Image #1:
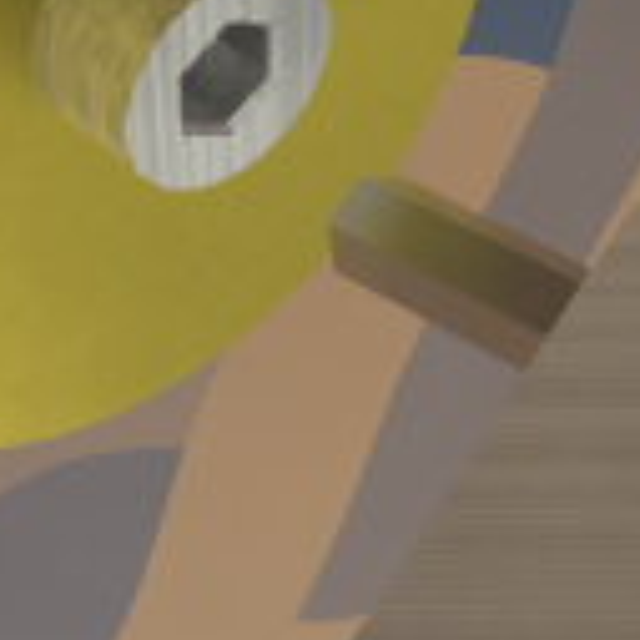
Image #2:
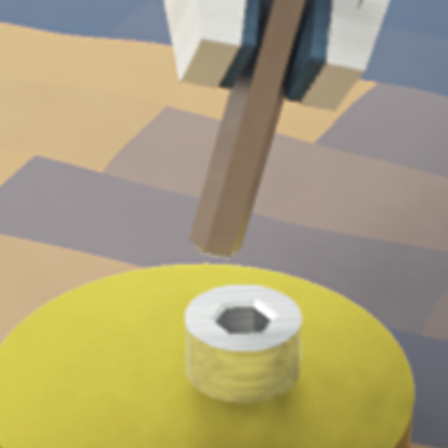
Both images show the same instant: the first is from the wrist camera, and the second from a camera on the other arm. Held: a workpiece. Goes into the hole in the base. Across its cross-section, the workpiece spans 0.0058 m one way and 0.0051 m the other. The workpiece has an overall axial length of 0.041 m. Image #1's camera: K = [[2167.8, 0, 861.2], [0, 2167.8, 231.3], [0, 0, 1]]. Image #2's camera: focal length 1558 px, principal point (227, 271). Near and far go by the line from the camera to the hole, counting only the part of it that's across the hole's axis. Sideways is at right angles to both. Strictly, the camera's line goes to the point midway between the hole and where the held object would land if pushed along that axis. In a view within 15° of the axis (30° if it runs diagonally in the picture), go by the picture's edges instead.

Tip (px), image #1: (365, 221)
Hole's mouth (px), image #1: (232, 79)
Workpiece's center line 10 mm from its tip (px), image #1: (505, 293)
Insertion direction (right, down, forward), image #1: [-0.78, -0.52, 0.35]
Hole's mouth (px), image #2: (243, 316)
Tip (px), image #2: (214, 246)
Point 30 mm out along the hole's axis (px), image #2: (245, 72)
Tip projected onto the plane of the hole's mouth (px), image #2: (214, 319)
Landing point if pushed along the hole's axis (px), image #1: (236, 125)
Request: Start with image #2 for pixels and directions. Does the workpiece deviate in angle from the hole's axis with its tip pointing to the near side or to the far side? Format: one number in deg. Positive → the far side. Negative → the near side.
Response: -3
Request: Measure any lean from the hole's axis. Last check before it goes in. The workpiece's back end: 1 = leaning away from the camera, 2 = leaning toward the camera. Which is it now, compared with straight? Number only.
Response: 1
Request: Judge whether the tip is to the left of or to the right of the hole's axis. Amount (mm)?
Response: Left, 3 mm
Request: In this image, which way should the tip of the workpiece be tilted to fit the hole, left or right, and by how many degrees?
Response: Right, 14 degrees
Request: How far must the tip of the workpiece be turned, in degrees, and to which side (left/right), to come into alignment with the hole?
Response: 14 degrees, right
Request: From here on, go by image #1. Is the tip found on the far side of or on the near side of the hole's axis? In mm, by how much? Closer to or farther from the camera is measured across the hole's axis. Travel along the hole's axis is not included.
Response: Far side, 3 mm
